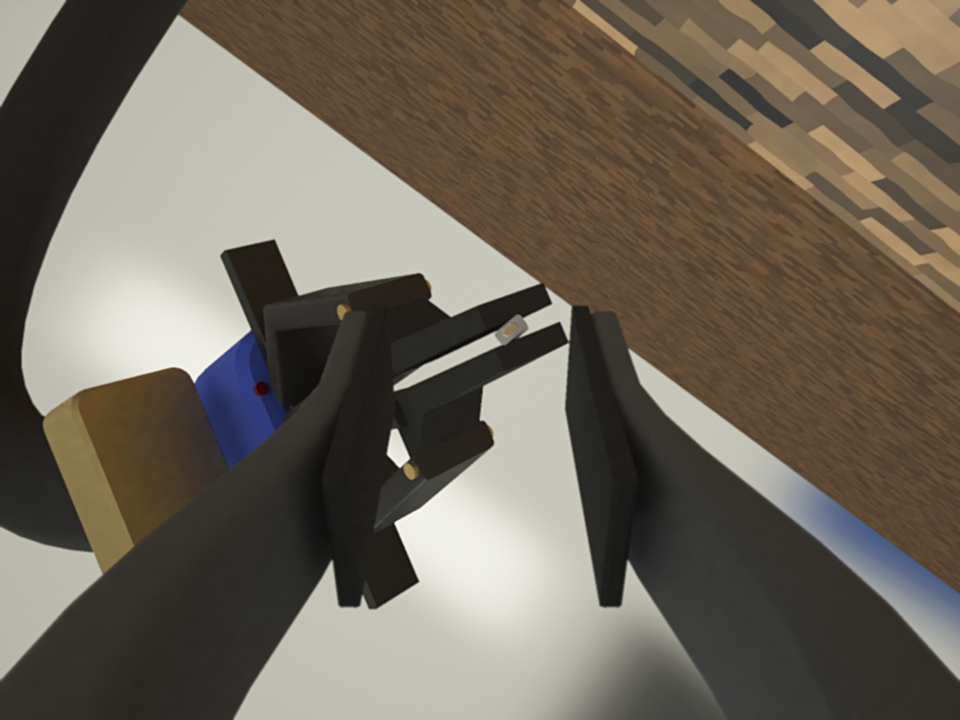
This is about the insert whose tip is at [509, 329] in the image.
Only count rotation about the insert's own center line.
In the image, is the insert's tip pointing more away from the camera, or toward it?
toward
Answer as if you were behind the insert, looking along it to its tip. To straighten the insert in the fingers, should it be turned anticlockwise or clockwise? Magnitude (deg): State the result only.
anticlockwise, 17°
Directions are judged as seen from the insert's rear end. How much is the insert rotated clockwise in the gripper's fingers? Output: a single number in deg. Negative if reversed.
+17
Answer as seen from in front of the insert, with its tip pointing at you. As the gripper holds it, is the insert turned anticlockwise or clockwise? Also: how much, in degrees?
anticlockwise, 17°
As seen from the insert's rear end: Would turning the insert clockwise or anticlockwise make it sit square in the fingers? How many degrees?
anticlockwise, 17°
